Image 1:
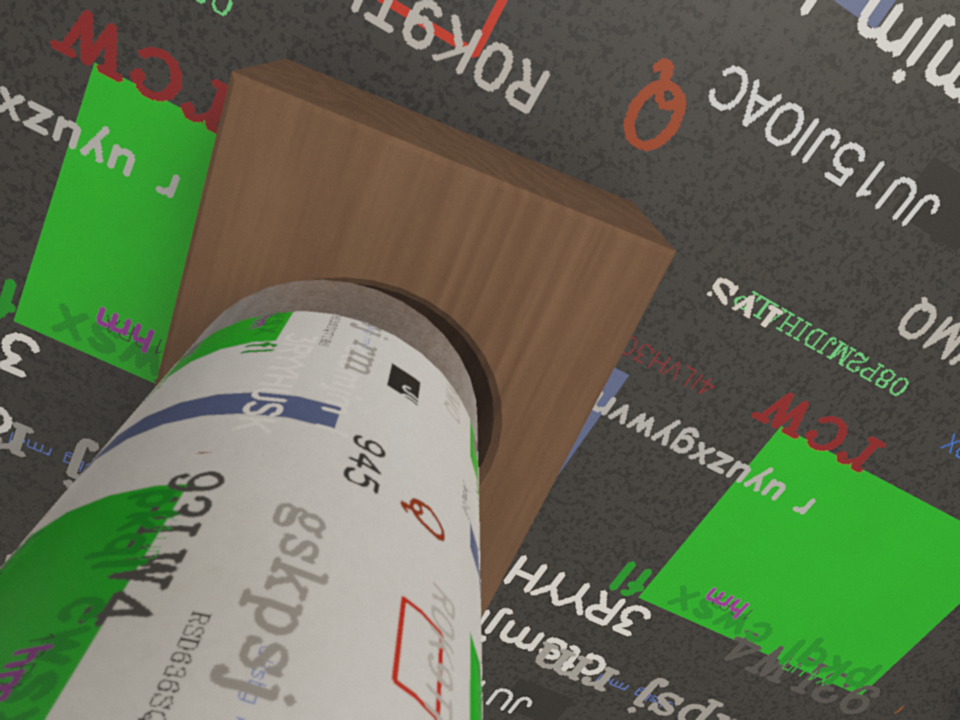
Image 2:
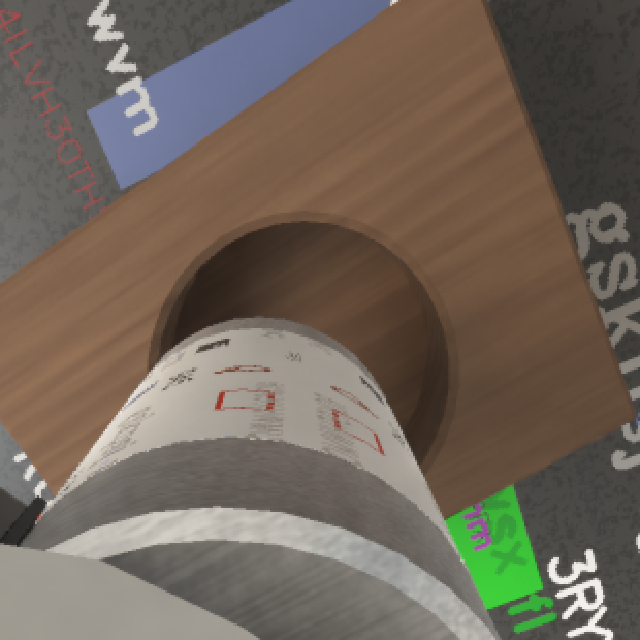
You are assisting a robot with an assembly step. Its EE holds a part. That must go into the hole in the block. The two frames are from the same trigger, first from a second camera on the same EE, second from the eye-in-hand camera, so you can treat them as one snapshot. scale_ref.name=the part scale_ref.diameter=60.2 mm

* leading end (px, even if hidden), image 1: (332, 414)
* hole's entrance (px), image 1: (351, 421)
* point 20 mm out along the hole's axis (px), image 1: (338, 466)
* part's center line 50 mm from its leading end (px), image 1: (273, 580)
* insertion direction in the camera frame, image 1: [-0.01, -0.42, 0.91]
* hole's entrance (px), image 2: (302, 389)
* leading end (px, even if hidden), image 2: (261, 463)
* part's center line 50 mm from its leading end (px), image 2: (253, 543)
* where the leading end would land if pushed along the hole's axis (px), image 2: (263, 438)
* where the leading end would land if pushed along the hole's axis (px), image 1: (349, 366)
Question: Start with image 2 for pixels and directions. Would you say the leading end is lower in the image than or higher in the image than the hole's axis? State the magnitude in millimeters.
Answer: lower, 11.4 mm
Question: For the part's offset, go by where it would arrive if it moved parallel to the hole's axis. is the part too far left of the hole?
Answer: yes
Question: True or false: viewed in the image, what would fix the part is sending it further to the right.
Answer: True
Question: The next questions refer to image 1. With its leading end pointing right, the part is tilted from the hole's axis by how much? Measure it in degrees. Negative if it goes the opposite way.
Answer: 0
